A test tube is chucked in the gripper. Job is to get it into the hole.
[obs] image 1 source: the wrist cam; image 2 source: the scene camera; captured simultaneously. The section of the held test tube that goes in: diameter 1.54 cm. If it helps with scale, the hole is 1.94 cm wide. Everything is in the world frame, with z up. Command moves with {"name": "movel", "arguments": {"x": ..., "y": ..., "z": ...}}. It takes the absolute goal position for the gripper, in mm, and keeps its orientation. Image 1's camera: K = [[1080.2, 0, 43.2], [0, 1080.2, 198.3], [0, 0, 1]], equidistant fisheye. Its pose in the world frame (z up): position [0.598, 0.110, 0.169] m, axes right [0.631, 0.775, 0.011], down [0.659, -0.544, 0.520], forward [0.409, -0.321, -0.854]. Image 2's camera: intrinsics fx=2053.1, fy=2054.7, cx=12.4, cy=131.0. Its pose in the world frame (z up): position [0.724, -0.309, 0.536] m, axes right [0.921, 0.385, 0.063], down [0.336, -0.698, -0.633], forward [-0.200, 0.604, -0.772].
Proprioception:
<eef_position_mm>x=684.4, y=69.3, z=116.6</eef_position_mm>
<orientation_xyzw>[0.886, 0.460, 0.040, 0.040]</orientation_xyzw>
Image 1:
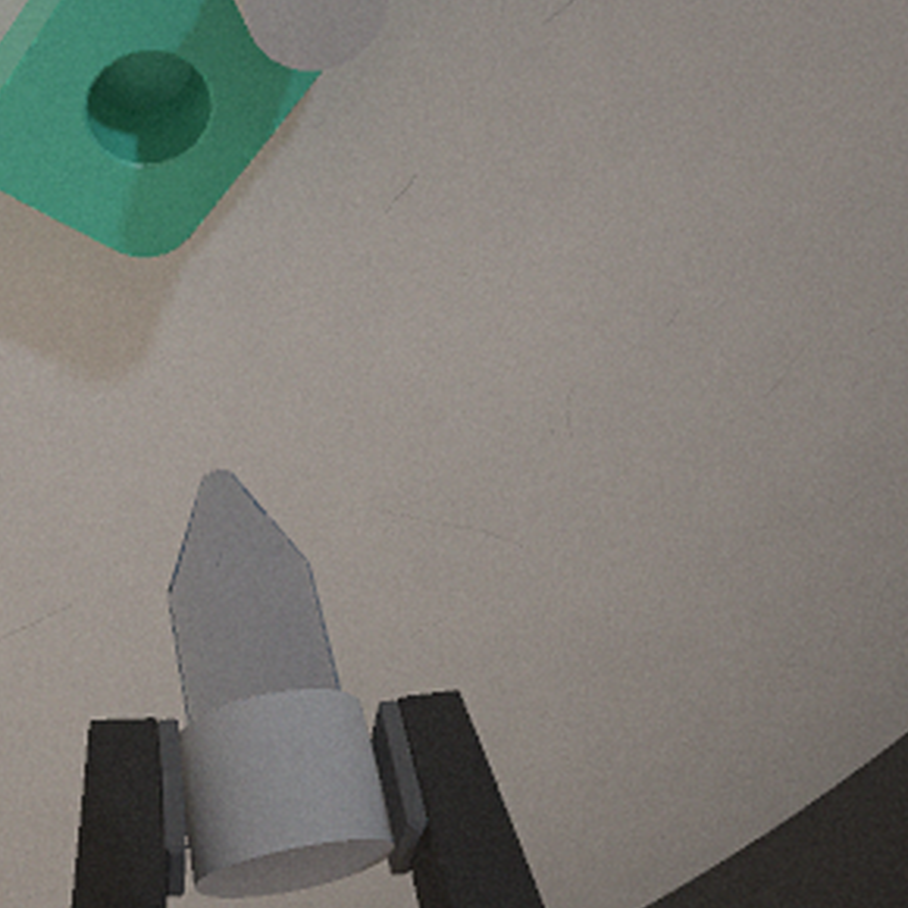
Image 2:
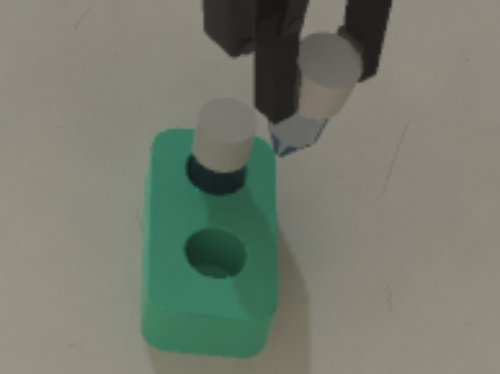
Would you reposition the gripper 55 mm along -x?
{"name": "movel", "arguments": {"x": 629.4, "y": 69.3, "z": 116.6}}
